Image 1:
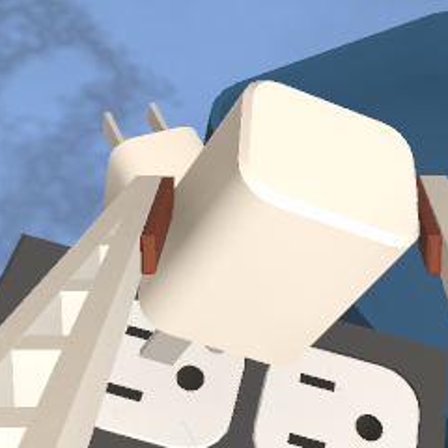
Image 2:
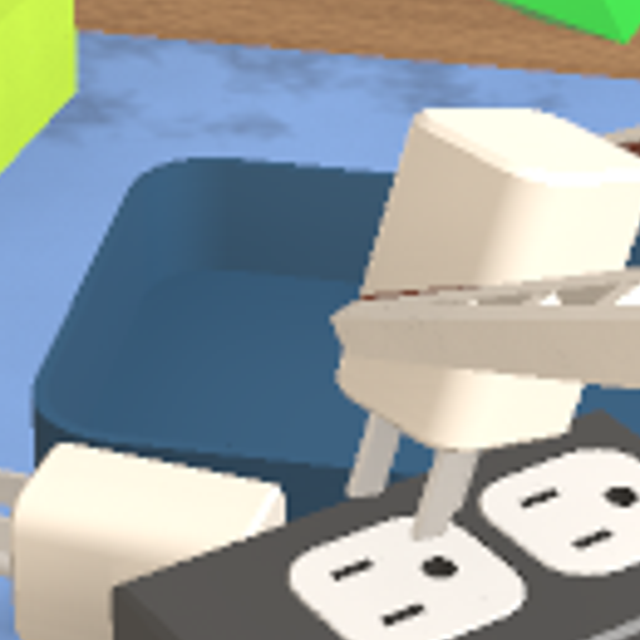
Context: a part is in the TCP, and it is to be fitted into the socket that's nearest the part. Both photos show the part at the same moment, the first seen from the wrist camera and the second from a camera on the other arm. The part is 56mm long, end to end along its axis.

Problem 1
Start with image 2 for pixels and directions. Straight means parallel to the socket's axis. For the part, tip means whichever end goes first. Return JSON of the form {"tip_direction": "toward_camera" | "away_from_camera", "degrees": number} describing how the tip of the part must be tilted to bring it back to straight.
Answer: {"tip_direction": "away_from_camera", "degrees": 11}

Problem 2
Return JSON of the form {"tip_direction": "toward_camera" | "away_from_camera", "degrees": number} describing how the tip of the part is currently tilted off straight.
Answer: {"tip_direction": "toward_camera", "degrees": 11}

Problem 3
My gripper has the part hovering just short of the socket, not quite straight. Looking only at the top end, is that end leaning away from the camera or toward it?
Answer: Away from the camera.

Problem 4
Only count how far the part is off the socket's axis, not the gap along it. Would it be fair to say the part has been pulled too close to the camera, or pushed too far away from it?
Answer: pushed

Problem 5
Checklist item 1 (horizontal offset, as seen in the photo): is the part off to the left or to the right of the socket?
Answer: Right

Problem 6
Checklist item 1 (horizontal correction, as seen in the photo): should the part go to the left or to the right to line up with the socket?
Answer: Left

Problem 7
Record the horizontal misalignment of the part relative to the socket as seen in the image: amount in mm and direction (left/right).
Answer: 1.1 mm right

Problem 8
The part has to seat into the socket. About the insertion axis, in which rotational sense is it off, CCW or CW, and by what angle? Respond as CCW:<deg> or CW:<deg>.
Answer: CCW:10

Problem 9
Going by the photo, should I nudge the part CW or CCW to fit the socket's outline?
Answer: Nudge it 10° CW.

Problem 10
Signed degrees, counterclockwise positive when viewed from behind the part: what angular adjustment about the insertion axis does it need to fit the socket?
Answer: -10

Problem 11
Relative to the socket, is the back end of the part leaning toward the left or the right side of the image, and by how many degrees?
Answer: Toward the right side, 13 degrees

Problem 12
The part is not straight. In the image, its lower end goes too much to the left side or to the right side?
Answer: left
